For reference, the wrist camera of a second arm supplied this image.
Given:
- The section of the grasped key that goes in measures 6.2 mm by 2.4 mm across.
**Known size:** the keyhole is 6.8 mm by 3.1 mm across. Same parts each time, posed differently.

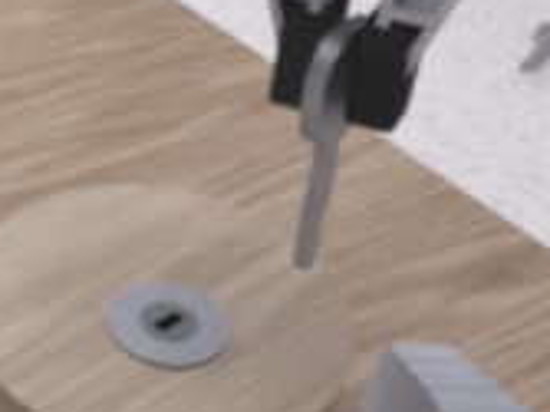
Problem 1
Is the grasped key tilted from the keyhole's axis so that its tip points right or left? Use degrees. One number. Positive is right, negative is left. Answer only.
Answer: 3.9
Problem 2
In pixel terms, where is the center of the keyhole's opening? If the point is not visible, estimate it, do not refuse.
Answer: (168, 321)
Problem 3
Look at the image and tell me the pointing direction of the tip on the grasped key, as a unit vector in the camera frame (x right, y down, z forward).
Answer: [0.00, 0.78, 0.63]

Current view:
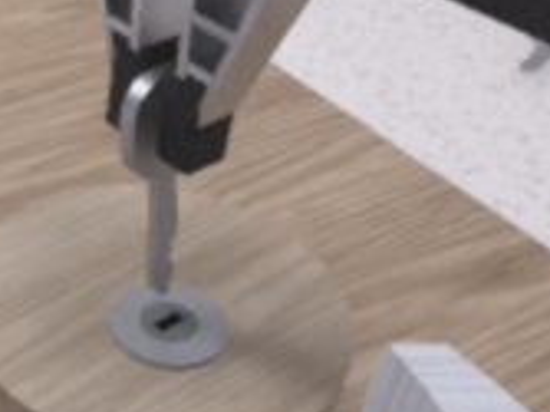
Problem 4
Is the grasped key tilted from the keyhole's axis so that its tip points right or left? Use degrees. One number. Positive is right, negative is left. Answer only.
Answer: 6.5
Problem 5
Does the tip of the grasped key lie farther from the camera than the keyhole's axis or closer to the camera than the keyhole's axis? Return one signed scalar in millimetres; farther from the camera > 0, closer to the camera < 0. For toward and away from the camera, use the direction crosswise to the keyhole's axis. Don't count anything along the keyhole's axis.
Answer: 4.6
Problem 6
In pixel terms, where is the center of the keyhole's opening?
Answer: (168, 321)
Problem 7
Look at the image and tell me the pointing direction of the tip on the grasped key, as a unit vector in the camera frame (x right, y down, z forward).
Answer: [0.04, 0.80, 0.60]

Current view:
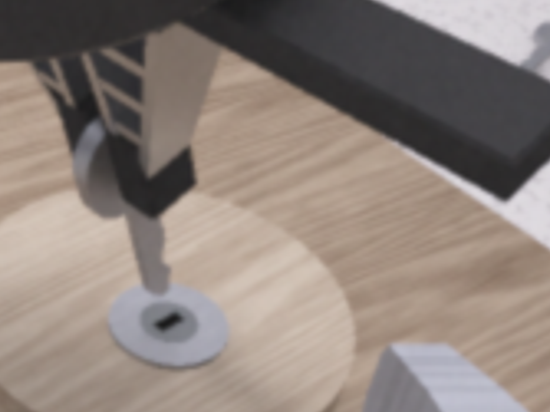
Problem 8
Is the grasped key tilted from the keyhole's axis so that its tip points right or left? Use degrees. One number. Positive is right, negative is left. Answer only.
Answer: 13.3
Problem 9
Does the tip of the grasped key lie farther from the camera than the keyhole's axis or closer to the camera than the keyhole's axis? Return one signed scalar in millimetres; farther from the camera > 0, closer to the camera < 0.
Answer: -4.3
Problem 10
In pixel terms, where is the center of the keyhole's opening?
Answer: (168, 321)
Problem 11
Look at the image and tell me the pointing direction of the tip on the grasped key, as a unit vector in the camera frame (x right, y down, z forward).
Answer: [0.23, 0.56, 0.80]
